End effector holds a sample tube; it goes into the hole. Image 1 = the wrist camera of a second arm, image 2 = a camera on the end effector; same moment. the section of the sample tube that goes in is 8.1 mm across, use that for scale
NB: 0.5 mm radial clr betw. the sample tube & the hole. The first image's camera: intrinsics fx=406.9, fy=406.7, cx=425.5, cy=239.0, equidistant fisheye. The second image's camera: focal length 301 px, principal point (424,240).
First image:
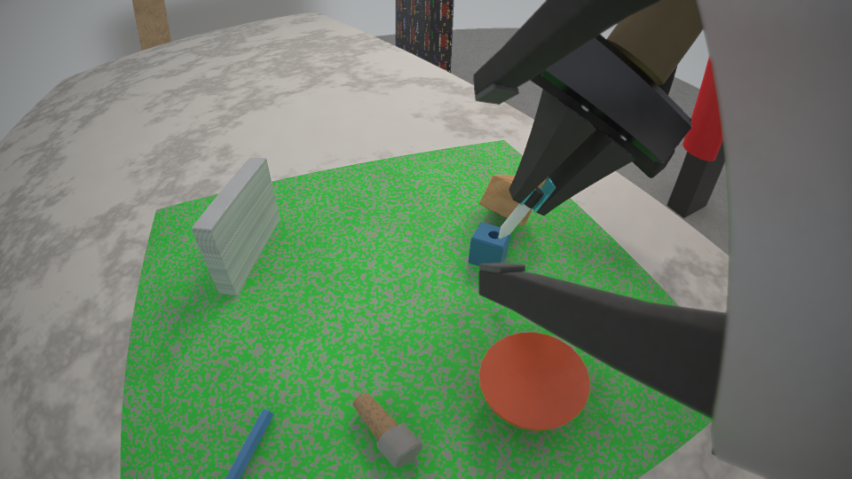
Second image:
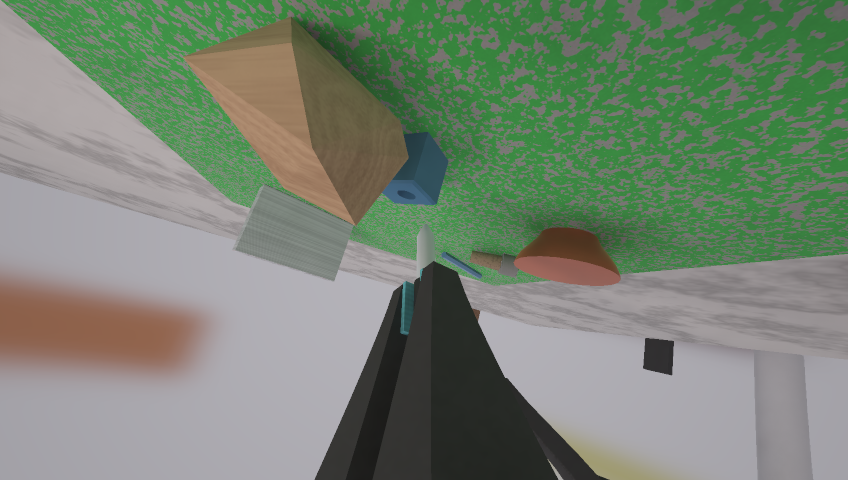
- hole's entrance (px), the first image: (494,234)
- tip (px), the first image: (499,237)
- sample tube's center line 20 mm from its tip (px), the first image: (516,216)
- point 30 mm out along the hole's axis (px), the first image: (499,201)
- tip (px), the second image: (425,225)
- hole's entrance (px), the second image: (406,195)
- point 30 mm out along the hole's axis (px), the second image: (387,256)
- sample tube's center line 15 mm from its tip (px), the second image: (425,250)
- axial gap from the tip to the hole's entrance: 9.3 mm
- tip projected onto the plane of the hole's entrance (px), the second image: (430,207)
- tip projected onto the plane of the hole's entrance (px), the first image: (497,247)
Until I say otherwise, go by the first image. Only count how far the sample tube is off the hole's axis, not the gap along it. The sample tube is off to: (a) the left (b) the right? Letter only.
b
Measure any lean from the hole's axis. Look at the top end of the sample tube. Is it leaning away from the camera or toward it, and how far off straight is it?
Away from the camera, 11 degrees
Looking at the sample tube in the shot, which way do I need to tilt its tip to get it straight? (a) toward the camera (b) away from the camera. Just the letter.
b
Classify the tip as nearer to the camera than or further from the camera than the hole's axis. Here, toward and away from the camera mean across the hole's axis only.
nearer
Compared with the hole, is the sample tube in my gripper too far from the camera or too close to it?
It's too close to the camera.
